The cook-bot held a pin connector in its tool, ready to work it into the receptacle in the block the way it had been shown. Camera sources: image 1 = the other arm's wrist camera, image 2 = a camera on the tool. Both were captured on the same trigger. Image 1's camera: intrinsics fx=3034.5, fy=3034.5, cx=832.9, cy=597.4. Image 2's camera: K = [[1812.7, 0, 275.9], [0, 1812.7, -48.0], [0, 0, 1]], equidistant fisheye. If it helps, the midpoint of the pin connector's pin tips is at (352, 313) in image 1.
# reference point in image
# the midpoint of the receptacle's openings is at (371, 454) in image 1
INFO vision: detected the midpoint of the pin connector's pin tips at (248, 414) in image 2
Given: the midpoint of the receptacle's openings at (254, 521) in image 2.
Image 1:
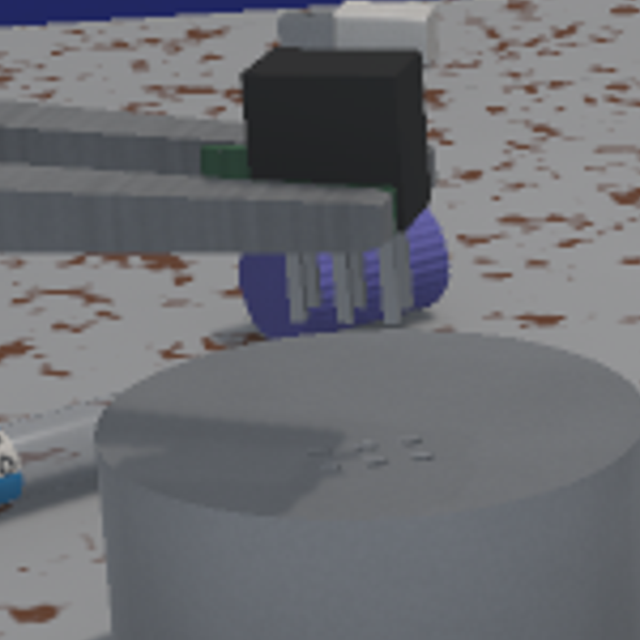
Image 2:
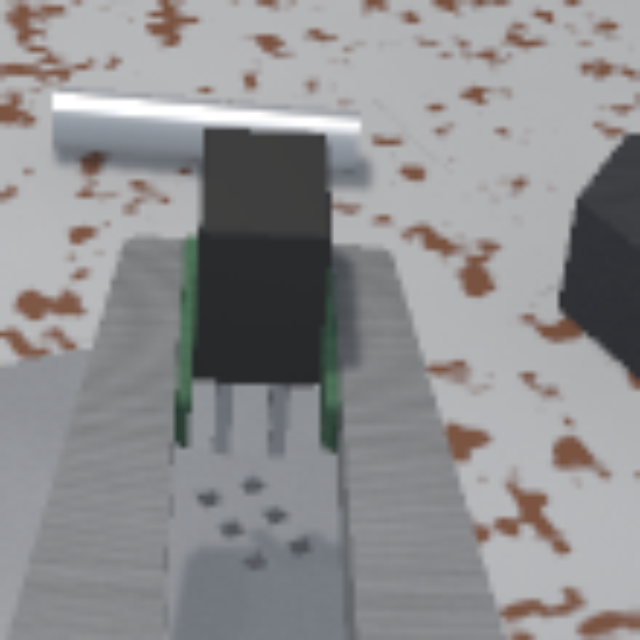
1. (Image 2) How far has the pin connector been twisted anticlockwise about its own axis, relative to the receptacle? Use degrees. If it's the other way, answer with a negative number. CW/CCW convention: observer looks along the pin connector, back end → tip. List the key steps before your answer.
Across its tip, its midline runs from (214, 413) to (283, 416)
Matched to the receptacle, that would run from (218, 424) to (279, 405)
So it's rolled about 28° clockwise
Answer: -28

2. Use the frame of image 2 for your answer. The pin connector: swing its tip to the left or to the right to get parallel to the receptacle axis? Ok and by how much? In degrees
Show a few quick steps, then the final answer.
Tip at (248, 414)
20 mm back along its center line: (260, 248)
If it were straight, that would be at (260, 244)
The difference has a component of 1.1 px to the right
At about 11.22 px/mm, that's 1.1 / 11.22 = 0.1 mm
Its back end leans asin(0.1 / 20) = 0° that way
Answer: 0 deg
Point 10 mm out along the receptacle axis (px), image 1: (366, 367)
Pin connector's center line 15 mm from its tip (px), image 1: (341, 177)
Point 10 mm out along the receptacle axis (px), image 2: (259, 448)
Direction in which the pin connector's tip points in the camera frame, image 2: [-0.06, 0.89, 0.46]
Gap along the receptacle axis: 15.6 mm
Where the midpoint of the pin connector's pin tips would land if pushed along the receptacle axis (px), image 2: (241, 531)
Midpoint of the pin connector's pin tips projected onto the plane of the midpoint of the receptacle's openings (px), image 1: (360, 449)
